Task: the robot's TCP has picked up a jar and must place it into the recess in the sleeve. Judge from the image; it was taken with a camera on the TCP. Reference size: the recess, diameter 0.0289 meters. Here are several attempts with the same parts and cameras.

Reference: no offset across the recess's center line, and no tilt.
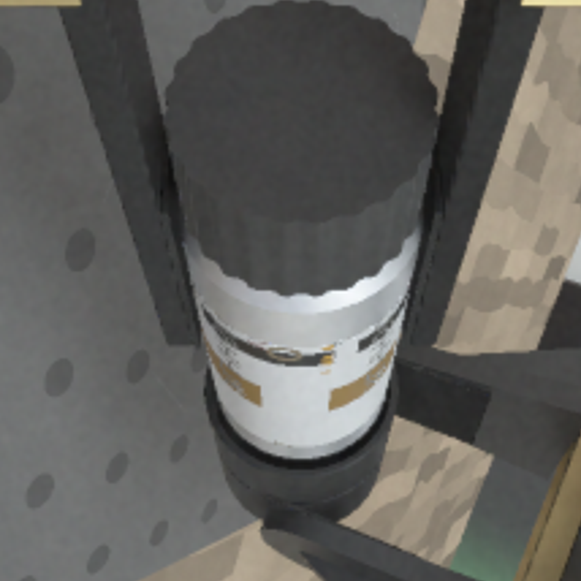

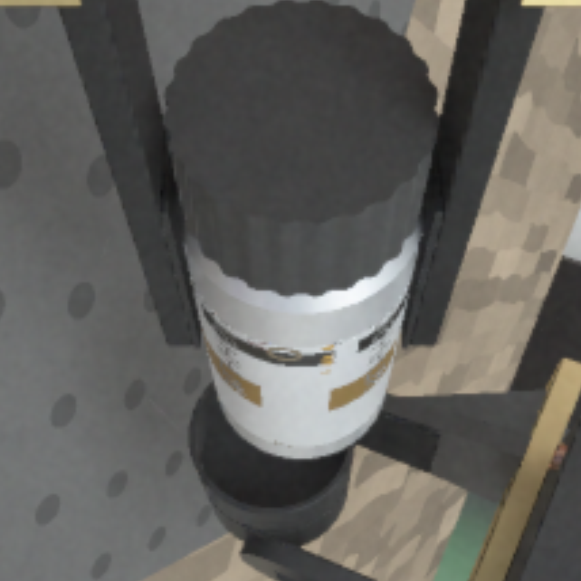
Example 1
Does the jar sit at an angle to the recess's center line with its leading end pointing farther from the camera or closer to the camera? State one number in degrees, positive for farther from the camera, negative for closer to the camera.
-2

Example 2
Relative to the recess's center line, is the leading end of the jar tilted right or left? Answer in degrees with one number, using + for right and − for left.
-1
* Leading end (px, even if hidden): [301, 384]
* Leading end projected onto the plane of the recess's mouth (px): [302, 432]

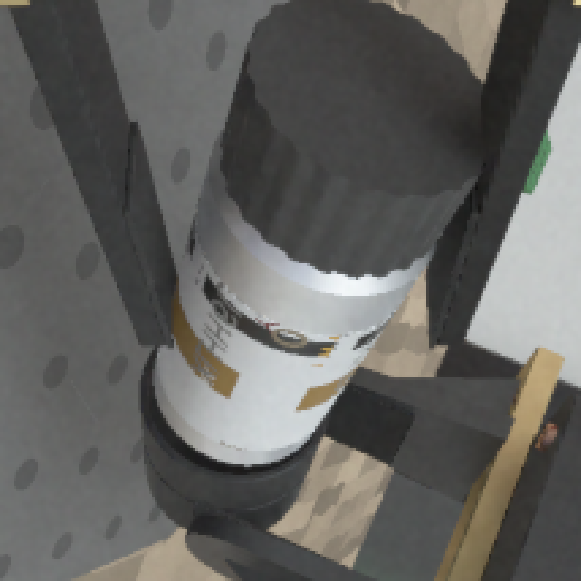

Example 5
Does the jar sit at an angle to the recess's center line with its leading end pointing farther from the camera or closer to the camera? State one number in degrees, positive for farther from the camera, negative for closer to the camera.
-4

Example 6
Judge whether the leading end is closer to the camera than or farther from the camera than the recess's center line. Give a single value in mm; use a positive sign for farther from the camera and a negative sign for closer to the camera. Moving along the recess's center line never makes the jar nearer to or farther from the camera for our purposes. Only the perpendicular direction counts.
-1.9

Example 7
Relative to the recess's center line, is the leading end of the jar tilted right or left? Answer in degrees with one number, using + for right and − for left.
-8
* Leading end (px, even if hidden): [236, 393]
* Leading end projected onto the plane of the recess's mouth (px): [235, 402]

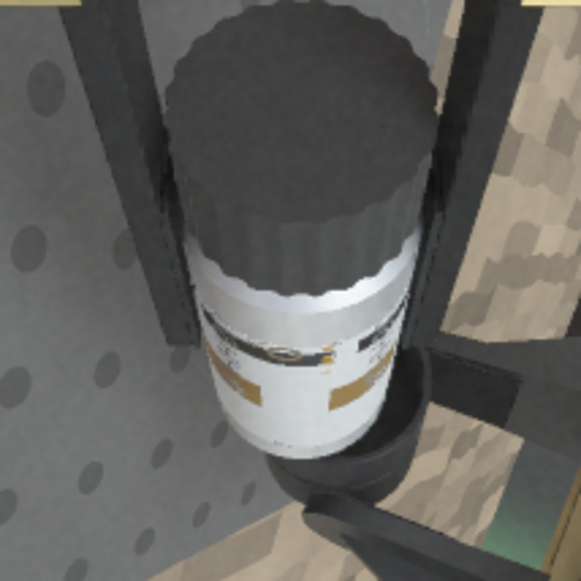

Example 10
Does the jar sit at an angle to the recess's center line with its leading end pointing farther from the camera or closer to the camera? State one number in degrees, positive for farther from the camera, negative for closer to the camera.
-2

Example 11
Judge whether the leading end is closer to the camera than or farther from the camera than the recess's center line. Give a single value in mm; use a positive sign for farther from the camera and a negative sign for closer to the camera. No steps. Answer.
-4.2

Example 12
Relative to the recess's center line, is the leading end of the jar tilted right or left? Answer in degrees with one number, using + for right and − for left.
-2
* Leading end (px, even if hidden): [301, 384]
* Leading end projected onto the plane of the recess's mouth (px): [303, 401]
